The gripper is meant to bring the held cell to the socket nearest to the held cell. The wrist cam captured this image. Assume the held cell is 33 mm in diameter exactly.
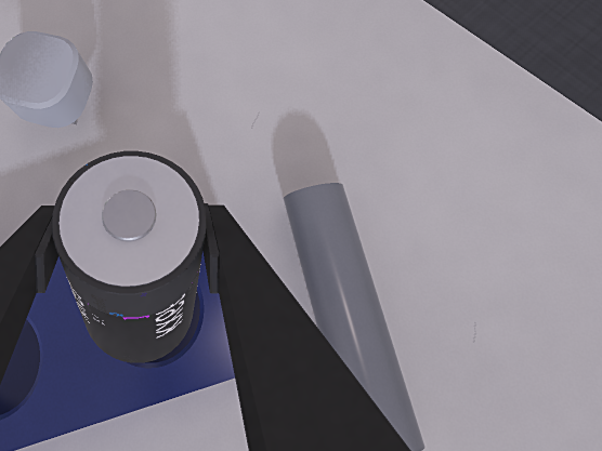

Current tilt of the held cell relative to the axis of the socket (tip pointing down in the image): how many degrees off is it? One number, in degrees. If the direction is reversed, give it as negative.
13.8

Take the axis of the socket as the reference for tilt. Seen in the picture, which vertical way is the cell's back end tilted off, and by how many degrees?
Up, 13.8°

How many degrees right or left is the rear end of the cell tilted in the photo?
8.4° right.

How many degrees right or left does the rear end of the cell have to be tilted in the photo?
8.4° left.

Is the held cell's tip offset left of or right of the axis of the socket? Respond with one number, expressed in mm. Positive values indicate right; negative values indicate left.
0.1
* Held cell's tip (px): [138, 303]
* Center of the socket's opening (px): [148, 307]
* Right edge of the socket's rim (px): [199, 306]
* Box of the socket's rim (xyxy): [100, 255, 199, 362]
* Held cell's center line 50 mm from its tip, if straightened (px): [96, 291]
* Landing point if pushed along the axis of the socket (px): [149, 306]
